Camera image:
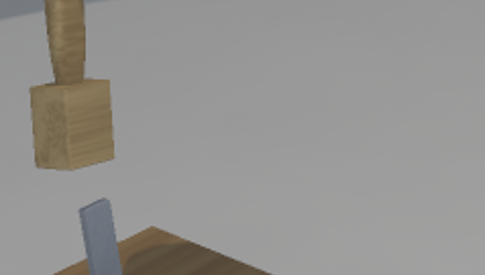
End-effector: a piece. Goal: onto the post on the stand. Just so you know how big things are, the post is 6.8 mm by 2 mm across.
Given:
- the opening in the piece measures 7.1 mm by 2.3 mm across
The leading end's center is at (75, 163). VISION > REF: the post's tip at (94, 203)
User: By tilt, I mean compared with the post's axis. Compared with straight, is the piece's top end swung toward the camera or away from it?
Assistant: The top end is swung away from the camera.
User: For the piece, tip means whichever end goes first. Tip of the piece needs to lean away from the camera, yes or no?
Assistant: Yes
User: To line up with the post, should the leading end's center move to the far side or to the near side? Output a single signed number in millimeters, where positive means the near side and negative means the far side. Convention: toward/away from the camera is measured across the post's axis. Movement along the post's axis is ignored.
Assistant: -1
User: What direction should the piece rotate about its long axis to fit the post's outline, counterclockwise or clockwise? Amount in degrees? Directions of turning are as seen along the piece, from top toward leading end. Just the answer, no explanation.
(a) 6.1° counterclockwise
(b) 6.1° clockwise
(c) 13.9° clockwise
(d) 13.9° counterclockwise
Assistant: c
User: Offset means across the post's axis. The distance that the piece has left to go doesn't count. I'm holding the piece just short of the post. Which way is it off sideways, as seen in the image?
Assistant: Left.
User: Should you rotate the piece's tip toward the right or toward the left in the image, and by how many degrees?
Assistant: Toward the right, 5.4°
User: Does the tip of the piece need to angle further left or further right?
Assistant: Further right
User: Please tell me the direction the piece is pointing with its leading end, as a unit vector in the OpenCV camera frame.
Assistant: [0.02, 0.98, 0.19]
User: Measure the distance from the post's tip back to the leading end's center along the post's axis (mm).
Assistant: 11 mm
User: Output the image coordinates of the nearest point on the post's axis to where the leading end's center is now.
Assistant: (86, 159)
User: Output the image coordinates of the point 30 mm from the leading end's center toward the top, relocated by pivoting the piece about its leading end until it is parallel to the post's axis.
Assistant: (52, 32)
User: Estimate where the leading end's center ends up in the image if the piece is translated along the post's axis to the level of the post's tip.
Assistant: (83, 208)
